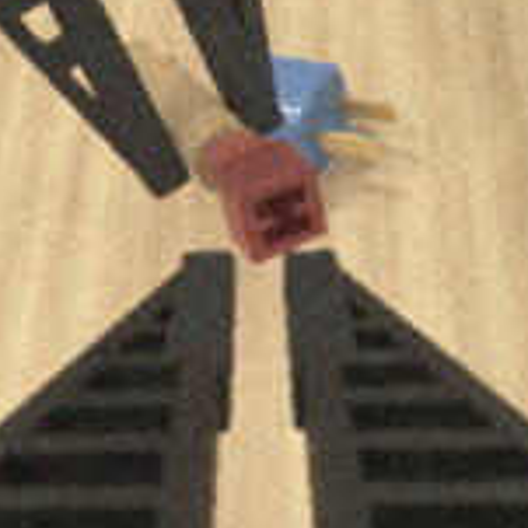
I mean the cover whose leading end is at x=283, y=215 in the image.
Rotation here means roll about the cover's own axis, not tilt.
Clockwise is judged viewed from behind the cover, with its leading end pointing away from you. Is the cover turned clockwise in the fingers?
No
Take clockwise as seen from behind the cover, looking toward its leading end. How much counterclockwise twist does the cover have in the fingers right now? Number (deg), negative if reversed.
9
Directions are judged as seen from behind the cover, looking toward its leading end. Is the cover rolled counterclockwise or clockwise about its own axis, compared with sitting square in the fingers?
Counterclockwise
